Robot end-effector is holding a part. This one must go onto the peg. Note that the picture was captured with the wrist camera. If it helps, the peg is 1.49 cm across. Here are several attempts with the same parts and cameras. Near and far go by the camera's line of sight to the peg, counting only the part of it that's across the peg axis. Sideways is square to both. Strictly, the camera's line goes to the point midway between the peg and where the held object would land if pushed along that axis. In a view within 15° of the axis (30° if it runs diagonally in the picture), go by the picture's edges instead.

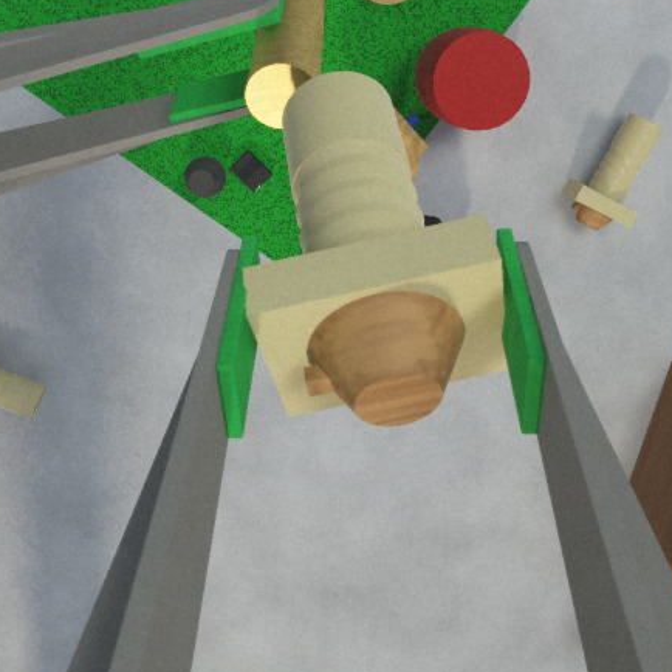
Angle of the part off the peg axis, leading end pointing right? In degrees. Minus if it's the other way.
-8.8
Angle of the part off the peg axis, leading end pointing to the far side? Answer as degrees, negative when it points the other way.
-3.9
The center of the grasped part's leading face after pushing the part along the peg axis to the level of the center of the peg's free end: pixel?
(338, 99)
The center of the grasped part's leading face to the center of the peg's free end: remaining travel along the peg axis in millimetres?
7 mm

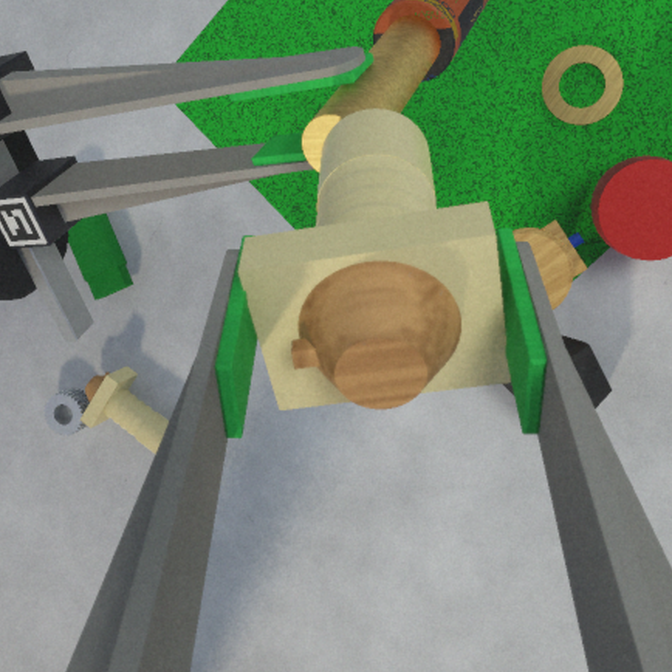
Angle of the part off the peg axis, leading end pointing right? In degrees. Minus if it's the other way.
-14.4
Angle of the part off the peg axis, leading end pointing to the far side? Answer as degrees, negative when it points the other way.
10.1
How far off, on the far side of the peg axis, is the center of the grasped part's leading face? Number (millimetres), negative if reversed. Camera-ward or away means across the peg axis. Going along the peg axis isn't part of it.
-6
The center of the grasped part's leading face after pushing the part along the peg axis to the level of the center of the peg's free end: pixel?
(381, 148)
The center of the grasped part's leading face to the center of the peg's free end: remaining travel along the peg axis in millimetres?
4 mm

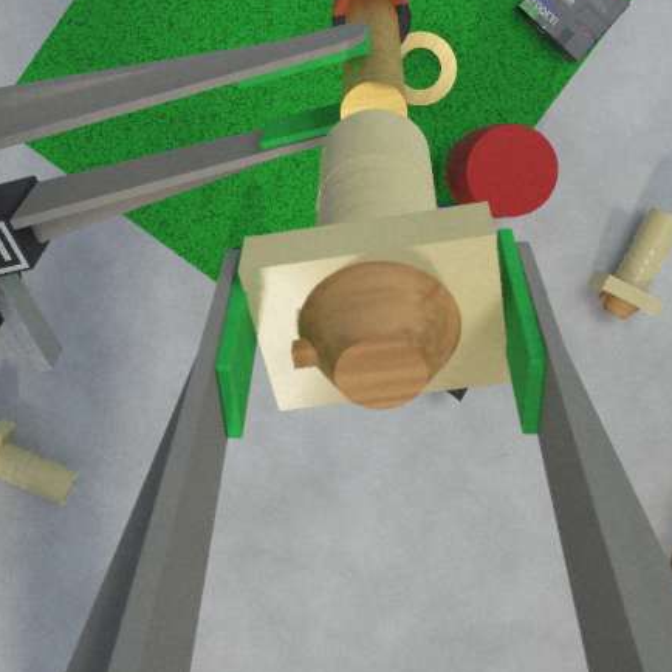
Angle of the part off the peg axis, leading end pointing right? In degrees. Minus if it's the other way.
0.0
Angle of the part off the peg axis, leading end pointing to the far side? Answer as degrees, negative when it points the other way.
0.0
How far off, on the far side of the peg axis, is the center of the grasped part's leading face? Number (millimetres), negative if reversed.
0
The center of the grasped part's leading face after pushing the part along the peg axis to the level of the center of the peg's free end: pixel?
(373, 113)
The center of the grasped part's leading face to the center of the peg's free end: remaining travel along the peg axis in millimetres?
22 mm

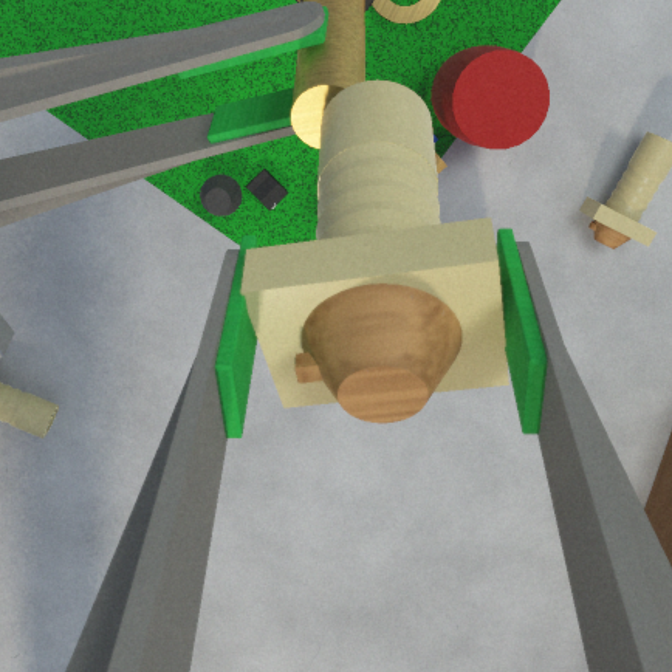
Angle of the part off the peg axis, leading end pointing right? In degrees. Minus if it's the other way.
0.0
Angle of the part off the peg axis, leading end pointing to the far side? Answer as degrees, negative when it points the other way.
-1.9
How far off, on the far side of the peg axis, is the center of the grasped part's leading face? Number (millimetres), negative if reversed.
1
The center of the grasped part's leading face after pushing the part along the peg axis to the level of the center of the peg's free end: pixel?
(375, 123)
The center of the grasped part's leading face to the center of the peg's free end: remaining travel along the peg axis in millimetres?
2 mm

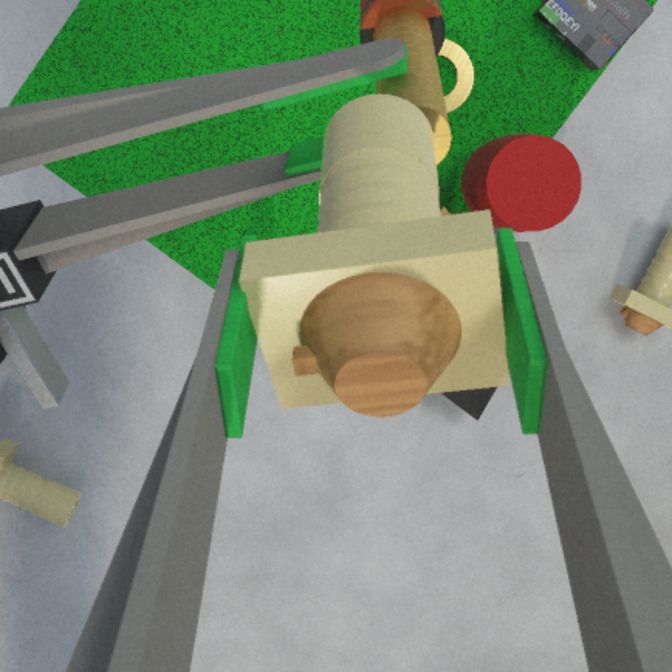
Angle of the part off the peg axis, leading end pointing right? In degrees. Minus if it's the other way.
1.0
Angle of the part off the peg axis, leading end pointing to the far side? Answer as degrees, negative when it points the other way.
-4.8
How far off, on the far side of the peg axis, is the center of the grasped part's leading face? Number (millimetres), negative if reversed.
-2
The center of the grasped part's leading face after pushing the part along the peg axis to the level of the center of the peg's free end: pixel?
(378, 136)
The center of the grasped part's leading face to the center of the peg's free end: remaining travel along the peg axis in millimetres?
3 mm

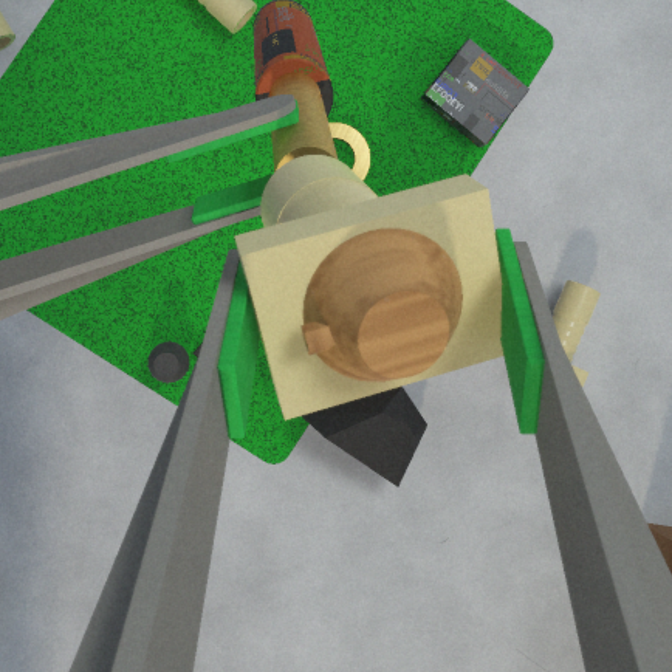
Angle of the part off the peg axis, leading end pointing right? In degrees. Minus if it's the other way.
-8.0
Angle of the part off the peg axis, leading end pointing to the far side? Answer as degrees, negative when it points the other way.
6.2
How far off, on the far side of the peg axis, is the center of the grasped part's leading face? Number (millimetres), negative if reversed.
0
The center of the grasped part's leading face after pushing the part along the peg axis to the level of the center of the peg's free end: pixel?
(308, 178)
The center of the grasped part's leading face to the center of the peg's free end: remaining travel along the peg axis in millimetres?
16 mm

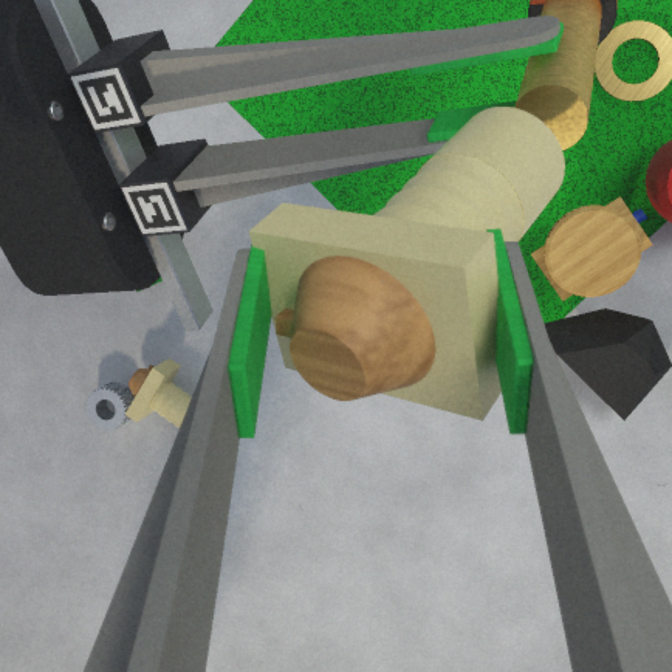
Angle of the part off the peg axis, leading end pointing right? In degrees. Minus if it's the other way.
15.5
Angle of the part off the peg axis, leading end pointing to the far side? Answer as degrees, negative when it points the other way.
-3.5
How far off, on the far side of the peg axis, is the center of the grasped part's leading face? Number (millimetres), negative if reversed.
3
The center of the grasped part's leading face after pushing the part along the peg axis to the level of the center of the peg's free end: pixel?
(519, 125)
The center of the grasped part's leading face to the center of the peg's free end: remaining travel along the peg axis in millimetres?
15 mm

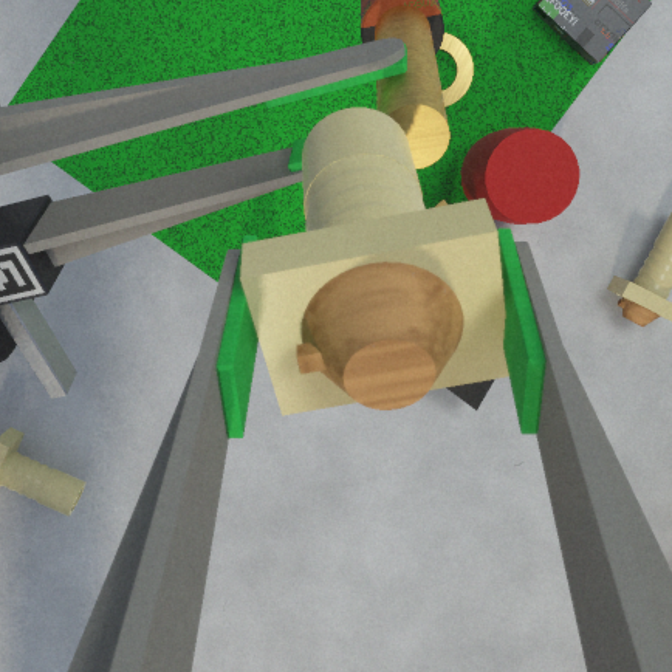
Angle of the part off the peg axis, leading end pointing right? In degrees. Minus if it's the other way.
-4.3
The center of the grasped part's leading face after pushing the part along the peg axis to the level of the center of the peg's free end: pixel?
(356, 138)
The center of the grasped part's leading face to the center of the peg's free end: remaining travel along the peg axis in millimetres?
9 mm
